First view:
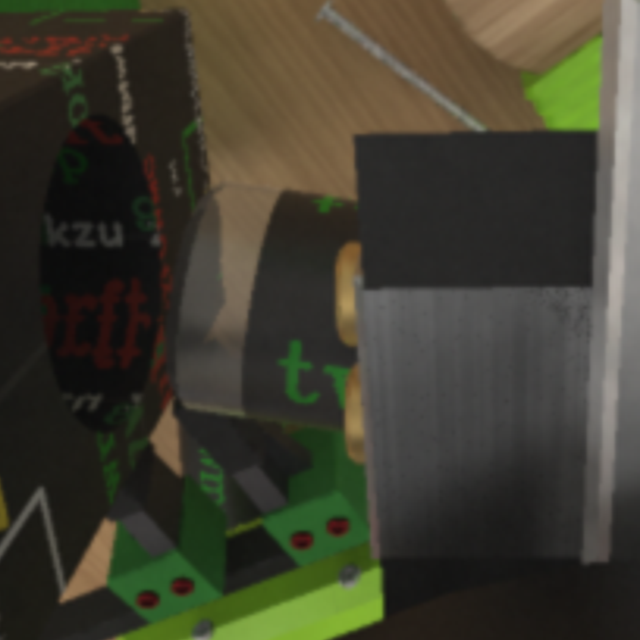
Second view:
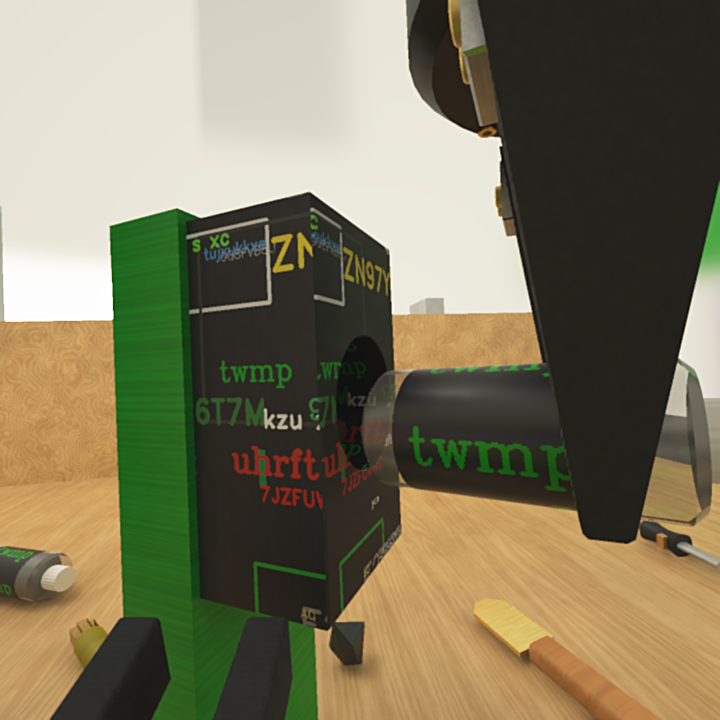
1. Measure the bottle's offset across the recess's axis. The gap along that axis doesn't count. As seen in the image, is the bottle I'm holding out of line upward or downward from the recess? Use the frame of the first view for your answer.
downward
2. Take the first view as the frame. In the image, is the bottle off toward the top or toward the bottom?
Bottom
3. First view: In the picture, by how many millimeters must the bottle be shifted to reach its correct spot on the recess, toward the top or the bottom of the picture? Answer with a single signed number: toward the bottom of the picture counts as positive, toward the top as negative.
-2.4 mm
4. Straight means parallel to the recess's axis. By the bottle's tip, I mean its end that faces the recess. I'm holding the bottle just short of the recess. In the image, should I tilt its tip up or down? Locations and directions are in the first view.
Down
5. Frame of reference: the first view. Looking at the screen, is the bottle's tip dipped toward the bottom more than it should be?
No
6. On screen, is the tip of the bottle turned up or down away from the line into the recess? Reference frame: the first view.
up
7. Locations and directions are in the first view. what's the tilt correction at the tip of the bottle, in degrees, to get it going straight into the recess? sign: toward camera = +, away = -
-3°
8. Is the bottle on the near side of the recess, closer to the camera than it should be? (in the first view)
No
